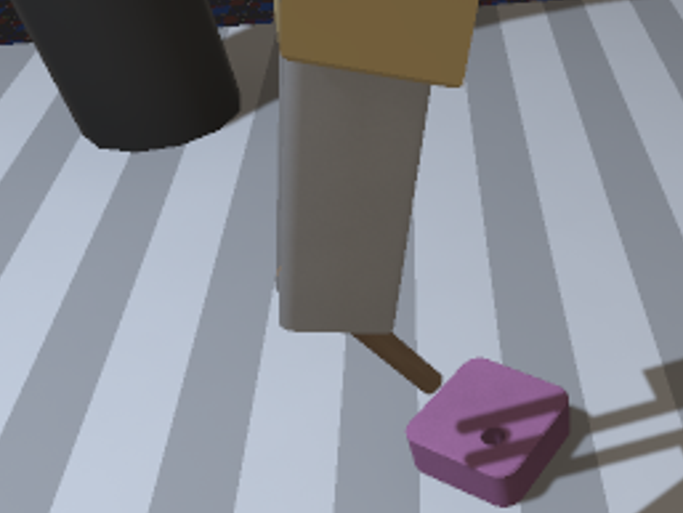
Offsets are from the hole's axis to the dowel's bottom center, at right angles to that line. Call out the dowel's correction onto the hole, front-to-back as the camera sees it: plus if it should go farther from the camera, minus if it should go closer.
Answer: +3.0 mm
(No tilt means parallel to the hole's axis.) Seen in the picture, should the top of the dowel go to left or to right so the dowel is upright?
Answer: right
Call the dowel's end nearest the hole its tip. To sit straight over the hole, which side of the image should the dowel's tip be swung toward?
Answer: Left
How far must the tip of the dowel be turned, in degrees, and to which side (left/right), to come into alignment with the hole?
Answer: 28 degrees, left
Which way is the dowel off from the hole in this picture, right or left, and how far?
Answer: Left, 12.5 mm
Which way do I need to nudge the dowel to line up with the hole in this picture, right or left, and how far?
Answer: Right, 12.5 mm
